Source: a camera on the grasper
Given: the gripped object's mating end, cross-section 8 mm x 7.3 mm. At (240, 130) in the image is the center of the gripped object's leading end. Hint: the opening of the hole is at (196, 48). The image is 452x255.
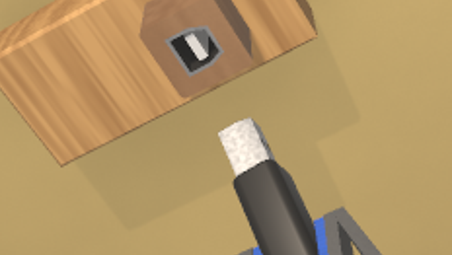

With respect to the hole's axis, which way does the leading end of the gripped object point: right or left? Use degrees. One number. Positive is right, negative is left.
-20

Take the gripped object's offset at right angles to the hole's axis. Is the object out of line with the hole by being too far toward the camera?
No

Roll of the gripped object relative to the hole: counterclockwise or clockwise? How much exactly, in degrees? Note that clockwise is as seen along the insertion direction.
0°

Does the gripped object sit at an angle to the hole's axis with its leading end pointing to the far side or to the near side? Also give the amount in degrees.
near side, 24°
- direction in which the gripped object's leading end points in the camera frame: [-0.33, -0.71, 0.62]
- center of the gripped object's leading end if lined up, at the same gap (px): (195, 73)
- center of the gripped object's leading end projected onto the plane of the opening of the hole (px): (239, 104)
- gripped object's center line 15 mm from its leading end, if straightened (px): (241, 172)
